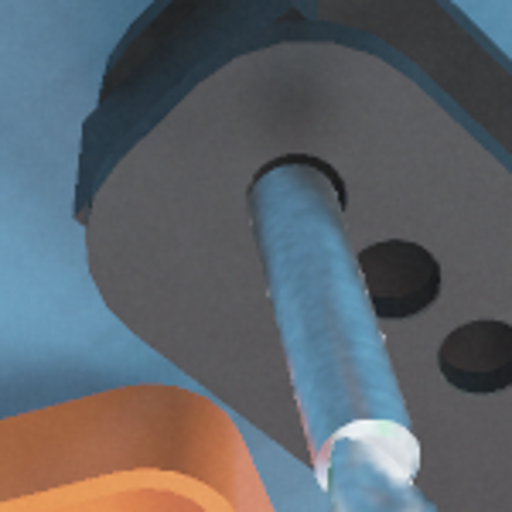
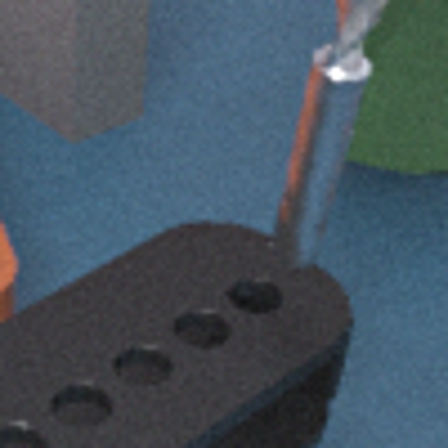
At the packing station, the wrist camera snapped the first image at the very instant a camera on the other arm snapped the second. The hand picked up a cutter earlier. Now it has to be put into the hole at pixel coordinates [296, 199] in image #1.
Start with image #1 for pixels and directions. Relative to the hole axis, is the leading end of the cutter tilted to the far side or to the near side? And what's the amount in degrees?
far side, 2°
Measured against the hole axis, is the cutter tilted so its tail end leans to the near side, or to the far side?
near side
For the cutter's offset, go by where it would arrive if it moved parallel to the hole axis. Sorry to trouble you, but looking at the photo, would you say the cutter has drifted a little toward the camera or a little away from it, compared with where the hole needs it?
toward
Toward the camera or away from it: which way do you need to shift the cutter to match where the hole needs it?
Away
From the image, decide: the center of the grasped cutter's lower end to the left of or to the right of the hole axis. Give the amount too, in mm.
left, 0.5 mm
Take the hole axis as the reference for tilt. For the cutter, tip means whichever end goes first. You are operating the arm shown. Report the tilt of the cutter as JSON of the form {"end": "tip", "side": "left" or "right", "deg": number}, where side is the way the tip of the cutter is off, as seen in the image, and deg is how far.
{"end": "tip", "side": "left", "deg": 8}
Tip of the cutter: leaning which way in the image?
Left
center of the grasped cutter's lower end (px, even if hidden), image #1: [291, 201]
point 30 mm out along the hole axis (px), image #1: [303, 413]
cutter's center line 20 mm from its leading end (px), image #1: [330, 336]
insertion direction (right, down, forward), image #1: [-0.04, -0.72, 0.70]
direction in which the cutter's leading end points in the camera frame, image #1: [-0.18, -0.68, 0.71]
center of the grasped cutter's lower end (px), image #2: [293, 254]
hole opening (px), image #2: [255, 294]
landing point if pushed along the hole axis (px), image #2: [286, 294]
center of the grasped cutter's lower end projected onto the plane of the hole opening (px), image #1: [289, 151]
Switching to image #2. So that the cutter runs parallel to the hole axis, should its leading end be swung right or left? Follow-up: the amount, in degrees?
right, 3°
